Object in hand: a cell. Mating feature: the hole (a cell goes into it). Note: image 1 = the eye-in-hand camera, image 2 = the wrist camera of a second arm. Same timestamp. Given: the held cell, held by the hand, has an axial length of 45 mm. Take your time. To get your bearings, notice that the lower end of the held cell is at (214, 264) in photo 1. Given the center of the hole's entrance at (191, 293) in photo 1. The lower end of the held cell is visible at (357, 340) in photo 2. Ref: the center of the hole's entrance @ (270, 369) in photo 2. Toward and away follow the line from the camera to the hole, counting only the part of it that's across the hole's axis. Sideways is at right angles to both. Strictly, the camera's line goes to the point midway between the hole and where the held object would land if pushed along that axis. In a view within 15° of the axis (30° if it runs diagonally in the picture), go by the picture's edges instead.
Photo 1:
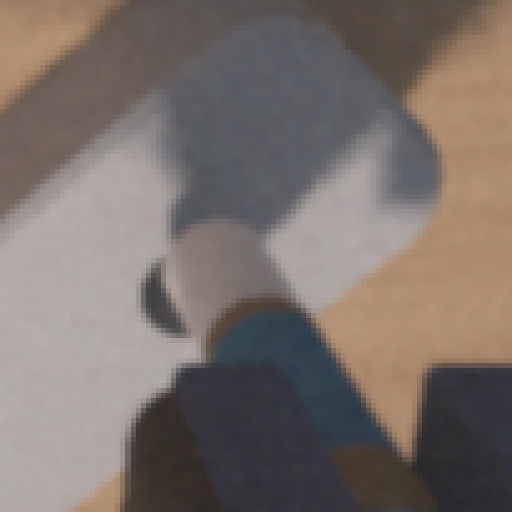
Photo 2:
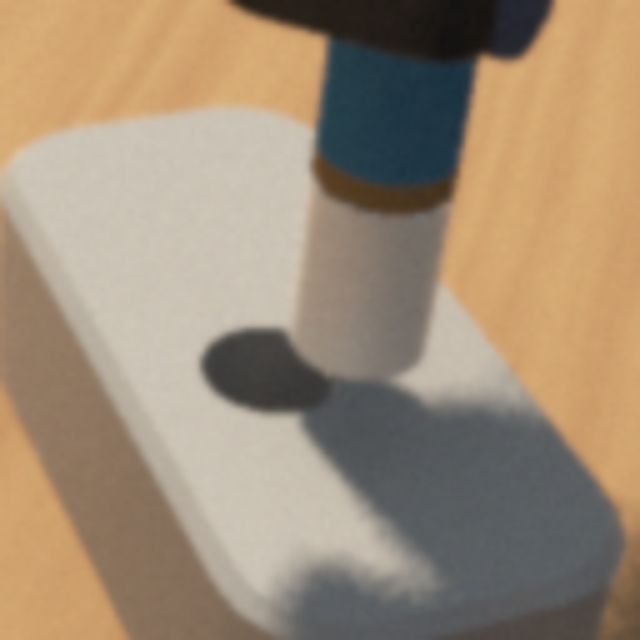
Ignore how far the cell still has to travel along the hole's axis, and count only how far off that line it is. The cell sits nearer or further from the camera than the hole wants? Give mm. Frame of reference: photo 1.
Nearer, 5.6 mm.

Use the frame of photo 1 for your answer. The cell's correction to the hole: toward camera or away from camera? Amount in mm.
Away from camera, 5.6 mm.

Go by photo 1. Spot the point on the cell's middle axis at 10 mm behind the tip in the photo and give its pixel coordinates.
(244, 317)

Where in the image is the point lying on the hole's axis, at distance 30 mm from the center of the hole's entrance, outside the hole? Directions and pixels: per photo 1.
(283, 473)

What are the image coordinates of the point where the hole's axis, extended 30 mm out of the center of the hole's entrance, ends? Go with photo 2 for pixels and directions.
(312, 32)

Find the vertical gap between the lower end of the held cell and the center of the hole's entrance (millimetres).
5.6

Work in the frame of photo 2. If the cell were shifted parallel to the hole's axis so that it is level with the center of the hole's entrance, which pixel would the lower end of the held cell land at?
(347, 397)

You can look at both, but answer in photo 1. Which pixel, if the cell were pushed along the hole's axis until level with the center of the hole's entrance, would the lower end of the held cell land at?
(199, 238)

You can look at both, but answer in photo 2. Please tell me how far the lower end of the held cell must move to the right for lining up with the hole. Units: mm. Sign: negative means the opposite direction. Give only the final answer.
-6.2
